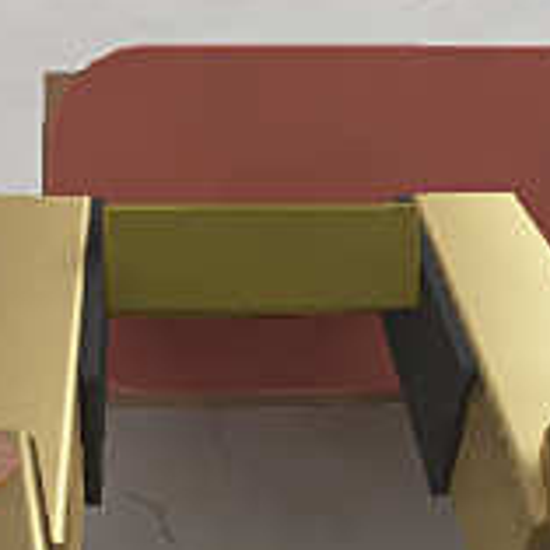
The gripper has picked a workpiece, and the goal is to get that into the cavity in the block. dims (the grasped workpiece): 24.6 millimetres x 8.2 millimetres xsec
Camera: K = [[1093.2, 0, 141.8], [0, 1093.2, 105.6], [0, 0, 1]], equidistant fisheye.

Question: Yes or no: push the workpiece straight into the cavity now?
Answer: Yes. It's lined up and straight, so guide it straight in.
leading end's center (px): (240, 273)
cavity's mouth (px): (240, 269)
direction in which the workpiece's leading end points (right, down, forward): [0.00, 0.21, 0.98]
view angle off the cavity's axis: 6°
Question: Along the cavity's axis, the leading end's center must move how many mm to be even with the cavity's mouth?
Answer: Unclear when looking along the axis: probably 0 to 5 mm. A look from the side would settle it.
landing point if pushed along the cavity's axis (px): (239, 274)
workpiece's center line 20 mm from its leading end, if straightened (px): (263, 258)
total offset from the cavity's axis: 0.5 mm
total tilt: 0°
